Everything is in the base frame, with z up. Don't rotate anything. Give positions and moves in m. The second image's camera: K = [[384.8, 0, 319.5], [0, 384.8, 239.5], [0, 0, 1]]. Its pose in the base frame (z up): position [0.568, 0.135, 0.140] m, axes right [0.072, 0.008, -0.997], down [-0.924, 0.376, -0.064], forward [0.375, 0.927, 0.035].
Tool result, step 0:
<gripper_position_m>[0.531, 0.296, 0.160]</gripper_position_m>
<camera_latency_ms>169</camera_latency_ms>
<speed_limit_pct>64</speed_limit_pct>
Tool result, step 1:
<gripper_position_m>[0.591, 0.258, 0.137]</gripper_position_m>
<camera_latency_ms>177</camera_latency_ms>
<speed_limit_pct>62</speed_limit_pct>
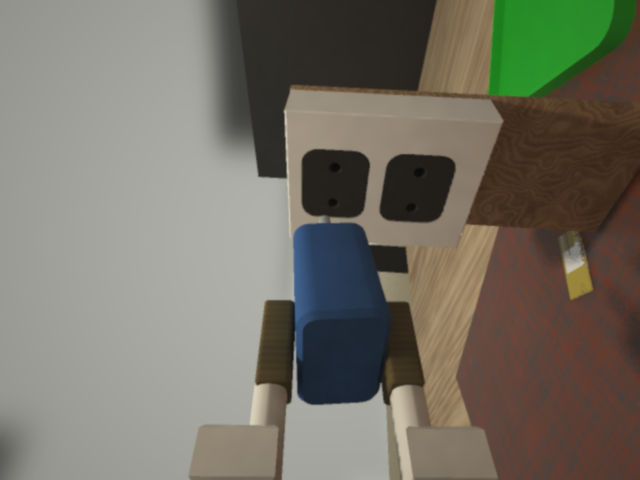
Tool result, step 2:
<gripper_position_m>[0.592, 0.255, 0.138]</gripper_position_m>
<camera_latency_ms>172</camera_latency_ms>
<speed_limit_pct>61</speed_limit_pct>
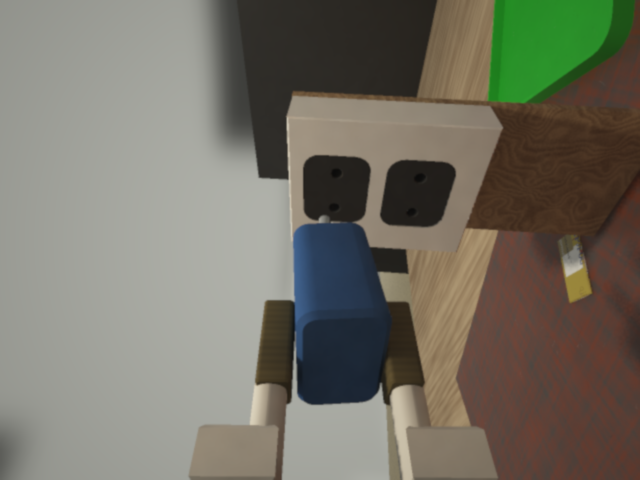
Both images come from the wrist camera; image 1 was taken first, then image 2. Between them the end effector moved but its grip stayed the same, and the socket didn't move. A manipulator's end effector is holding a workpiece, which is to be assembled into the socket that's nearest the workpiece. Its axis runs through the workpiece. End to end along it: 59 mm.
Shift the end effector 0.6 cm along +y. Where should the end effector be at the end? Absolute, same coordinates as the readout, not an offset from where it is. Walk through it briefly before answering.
Now at [0.592, 0.255, 0.138]
Move by [0.000, 0.006, 0.000]
x: 0.592 + 0.000 = 0.592
y: 0.255 + 0.006 = 0.261
z: 0.138 + 0.000 = 0.138
=> [0.592, 0.261, 0.138]
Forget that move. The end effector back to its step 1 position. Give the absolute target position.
[0.591, 0.258, 0.137]
